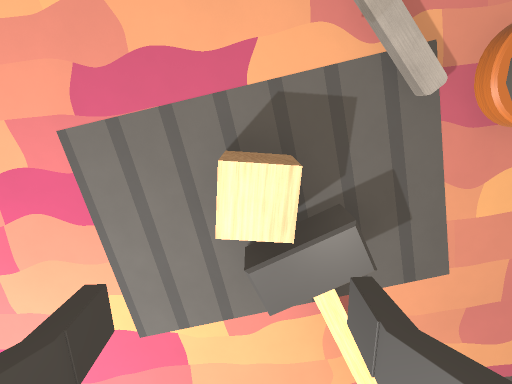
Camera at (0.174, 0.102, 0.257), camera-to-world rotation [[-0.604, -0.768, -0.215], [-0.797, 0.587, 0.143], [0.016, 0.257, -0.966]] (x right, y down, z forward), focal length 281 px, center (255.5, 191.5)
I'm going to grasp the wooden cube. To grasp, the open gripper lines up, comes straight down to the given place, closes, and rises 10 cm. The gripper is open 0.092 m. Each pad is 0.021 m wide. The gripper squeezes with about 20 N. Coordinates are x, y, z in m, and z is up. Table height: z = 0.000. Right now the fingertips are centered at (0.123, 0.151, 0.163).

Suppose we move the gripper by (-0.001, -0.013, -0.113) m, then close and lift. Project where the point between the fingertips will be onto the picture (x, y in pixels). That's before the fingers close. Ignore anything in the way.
(254, 202)

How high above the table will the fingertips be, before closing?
0.049 m

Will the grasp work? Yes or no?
Yes

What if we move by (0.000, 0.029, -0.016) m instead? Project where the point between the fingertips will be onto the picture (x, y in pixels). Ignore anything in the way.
(183, 315)
